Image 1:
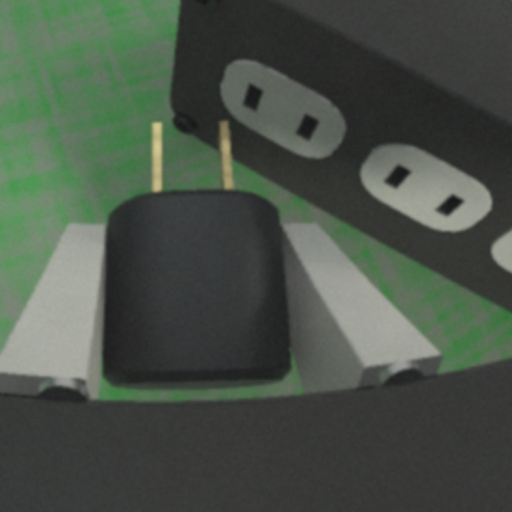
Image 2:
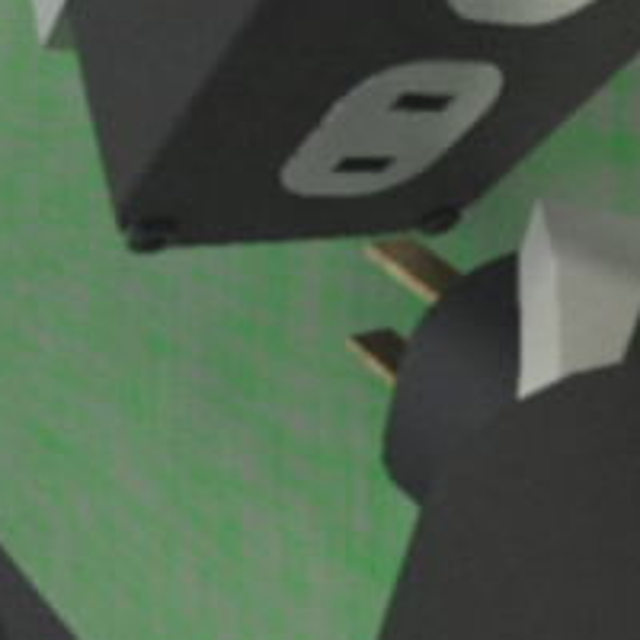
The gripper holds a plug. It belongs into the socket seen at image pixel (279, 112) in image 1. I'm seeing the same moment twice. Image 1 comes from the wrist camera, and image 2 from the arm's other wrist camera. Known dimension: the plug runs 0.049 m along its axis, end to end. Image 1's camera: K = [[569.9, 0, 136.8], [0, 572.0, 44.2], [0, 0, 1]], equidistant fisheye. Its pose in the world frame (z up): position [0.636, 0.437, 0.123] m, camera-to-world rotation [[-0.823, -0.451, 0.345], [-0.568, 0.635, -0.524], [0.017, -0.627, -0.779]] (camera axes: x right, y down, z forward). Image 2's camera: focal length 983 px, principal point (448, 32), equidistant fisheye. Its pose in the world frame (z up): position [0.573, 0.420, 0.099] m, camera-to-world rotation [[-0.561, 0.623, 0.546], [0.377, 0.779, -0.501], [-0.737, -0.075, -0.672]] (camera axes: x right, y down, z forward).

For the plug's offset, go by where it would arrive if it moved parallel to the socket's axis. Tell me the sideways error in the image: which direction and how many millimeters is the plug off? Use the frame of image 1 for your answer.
Left, 13.0 mm
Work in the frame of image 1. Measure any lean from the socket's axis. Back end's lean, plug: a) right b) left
a
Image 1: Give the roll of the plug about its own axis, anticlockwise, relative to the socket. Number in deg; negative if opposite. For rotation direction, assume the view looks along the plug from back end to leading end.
+4
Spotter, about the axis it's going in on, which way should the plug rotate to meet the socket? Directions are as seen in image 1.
Clockwise
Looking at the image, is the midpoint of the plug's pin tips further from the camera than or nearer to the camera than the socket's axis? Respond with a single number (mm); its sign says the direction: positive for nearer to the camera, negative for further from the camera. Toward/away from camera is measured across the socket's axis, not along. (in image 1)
-2.5
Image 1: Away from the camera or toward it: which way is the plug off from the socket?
away
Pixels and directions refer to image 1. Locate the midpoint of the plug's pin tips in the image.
(190, 128)
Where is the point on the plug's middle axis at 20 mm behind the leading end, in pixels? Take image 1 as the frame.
(193, 226)
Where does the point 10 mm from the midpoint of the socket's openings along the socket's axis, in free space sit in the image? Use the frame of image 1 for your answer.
(257, 149)
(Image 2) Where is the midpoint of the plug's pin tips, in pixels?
(375, 290)
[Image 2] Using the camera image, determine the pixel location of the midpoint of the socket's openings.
(392, 135)
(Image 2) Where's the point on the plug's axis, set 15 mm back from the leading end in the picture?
(458, 355)
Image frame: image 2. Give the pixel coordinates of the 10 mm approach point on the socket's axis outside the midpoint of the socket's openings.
(424, 210)
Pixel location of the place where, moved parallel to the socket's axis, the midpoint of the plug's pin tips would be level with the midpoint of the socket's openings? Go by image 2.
(338, 195)
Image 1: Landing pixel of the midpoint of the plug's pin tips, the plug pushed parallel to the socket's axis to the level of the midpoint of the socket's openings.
(223, 83)
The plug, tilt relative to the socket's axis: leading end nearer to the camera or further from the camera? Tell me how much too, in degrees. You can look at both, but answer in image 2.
26° further
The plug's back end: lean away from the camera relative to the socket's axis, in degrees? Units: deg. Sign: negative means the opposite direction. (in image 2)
-26
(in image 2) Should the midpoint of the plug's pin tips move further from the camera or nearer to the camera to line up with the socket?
nearer
